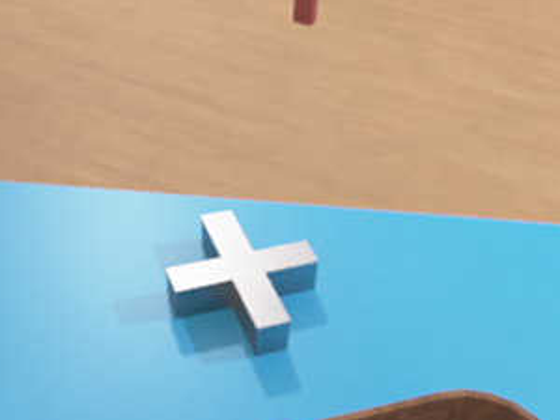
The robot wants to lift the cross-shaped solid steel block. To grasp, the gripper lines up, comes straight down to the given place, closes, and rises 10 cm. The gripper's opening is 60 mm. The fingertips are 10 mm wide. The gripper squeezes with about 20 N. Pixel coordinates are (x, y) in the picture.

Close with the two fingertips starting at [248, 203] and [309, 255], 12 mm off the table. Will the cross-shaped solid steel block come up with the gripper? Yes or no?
No
